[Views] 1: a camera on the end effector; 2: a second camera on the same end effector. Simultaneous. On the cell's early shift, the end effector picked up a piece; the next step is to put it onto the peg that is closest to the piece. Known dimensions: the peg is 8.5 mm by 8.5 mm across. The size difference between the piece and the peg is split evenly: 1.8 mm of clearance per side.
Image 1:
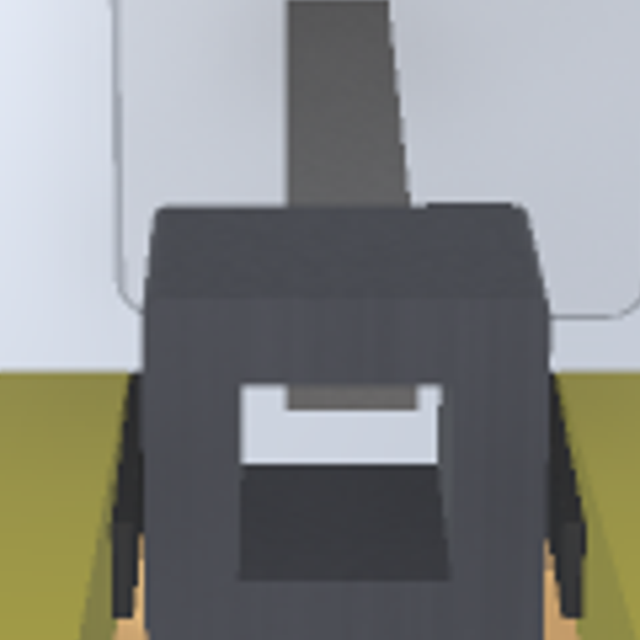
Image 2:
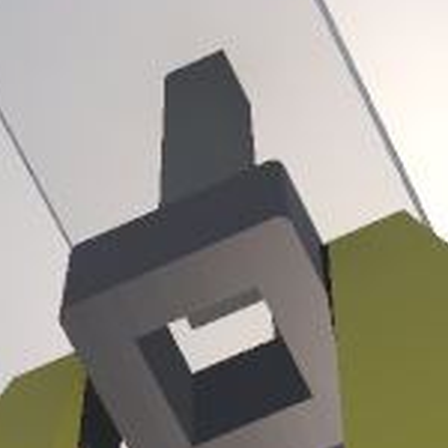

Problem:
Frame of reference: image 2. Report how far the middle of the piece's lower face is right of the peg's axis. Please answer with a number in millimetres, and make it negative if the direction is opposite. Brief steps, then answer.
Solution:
Leading end at (222, 298), peg at (212, 279)
Gap along the axis ≈ 3.7 mm
Pushed straight on, it lands at (221, 279)
Its miss has a component of 8.6 px right
Scale that way ≈ 9.93 px/mm
Offset = 8.6 / 9.93 = 0.9 mm
Answer: 0.9
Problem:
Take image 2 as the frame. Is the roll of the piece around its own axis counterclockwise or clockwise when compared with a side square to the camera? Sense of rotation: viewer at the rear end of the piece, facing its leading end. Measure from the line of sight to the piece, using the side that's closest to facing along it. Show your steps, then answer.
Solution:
Across its leading end, its midline runs from (117, 343) to (328, 253)
Square to the camera, that would run from (105, 301) to (338, 295)
So it's rolled about 24° counterclockwise
Answer: Counterclockwise
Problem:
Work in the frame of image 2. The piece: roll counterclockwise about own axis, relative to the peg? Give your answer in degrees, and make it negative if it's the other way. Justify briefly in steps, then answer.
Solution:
Across its leading end, its midline runs from (117, 343) to (328, 253)
Matched to the peg, that would run from (117, 343) to (328, 253)
So it's rolled about 0°
Answer: 0
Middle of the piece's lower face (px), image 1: (340, 374)
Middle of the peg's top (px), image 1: (351, 348)
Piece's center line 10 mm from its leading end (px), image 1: (344, 464)
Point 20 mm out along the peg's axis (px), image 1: (360, 534)
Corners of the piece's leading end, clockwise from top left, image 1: (151, 202), (529, 201), (522, 540), (156, 541)
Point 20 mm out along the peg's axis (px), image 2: (215, 396)
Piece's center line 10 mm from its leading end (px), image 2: (223, 355)
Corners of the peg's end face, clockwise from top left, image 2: (156, 261), (233, 227), (268, 297), (192, 330)
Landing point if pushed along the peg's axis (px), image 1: (339, 343)
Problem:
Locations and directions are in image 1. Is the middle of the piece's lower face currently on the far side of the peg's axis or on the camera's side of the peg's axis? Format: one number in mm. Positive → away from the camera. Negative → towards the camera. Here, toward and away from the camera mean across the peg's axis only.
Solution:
-0.4
